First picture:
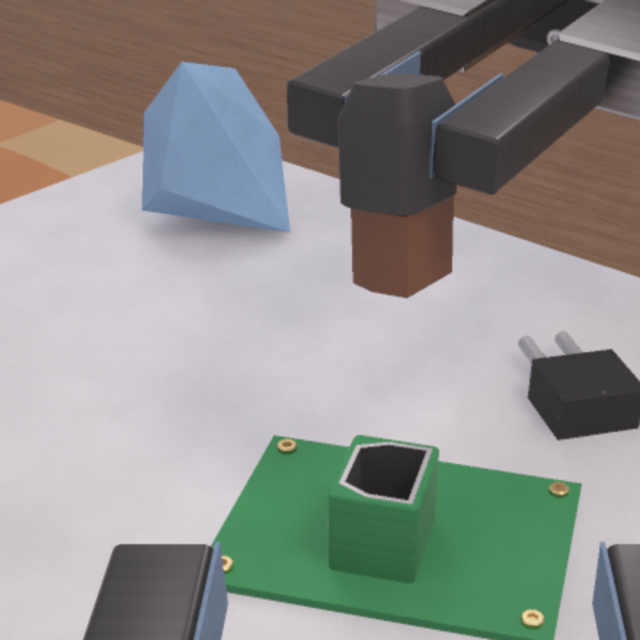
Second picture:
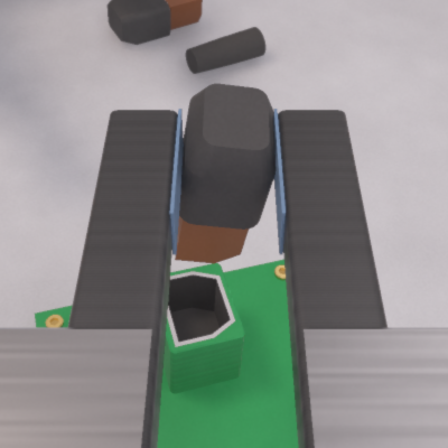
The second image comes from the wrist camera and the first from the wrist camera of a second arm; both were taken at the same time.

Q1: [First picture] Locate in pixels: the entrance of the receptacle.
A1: [385, 469]
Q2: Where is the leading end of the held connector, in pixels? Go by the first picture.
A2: [399, 280]
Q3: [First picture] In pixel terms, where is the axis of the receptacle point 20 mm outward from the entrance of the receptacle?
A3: [387, 394]
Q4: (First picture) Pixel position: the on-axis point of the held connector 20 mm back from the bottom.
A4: [399, 182]
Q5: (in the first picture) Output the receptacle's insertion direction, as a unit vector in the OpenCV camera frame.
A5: [-0.03, 0.76, 0.64]
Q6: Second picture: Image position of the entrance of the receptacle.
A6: [196, 304]
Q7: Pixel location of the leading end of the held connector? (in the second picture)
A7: [209, 226]
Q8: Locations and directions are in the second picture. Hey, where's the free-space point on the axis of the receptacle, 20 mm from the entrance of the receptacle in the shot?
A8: [198, 260]
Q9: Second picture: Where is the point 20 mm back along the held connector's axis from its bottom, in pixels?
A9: [221, 174]
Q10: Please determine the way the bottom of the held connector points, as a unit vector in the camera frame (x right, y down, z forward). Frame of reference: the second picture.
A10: [-0.15, 0.65, 0.74]
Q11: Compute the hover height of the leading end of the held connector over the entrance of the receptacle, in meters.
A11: 0.043
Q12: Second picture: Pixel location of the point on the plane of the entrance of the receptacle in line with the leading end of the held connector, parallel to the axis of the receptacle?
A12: [203, 330]
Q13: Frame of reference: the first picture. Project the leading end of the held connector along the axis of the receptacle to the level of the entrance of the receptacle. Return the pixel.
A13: [394, 450]
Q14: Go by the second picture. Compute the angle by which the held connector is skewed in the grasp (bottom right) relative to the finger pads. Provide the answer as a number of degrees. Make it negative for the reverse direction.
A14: -9
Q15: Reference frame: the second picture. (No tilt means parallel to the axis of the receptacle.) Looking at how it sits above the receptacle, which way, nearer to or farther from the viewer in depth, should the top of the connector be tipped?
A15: Away from the viewer
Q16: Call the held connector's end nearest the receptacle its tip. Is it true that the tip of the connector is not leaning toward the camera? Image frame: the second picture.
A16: Yes
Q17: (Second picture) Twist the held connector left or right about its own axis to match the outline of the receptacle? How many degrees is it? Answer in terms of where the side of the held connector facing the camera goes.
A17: 17° right
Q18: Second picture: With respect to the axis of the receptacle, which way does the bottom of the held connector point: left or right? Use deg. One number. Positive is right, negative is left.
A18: -6
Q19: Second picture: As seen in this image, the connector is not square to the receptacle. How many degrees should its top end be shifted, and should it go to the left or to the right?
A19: 6 degrees, to the left
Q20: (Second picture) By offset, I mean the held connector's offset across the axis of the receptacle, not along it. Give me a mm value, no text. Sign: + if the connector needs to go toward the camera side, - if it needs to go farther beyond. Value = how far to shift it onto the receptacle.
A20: -8
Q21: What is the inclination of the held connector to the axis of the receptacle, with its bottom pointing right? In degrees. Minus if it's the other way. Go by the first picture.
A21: 2
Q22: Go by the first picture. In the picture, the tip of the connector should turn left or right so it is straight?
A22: left
